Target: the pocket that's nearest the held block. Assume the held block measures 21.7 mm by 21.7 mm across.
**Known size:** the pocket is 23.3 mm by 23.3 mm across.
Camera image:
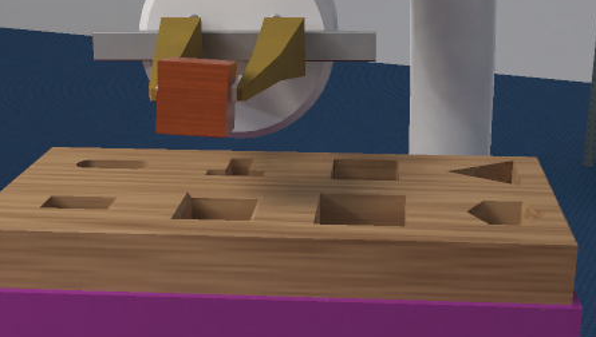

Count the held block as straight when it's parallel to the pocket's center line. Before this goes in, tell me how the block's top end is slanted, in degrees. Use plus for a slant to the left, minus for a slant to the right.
-5°
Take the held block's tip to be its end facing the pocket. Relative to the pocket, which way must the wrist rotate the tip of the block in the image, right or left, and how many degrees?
Right, 5 degrees
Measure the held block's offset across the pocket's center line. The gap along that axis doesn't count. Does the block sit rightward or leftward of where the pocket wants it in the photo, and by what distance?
Leftward, 6.1 mm
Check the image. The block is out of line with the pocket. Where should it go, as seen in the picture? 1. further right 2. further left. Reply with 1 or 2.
1
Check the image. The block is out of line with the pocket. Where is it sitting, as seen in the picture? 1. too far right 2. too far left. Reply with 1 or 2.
2
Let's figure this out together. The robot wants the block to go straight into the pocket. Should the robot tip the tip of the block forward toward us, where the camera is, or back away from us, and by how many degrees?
Back away from us, 8 degrees.
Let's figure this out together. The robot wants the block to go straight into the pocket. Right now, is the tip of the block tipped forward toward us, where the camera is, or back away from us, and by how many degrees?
Forward toward us, 8 degrees.
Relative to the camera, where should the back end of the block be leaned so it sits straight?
Toward the camera
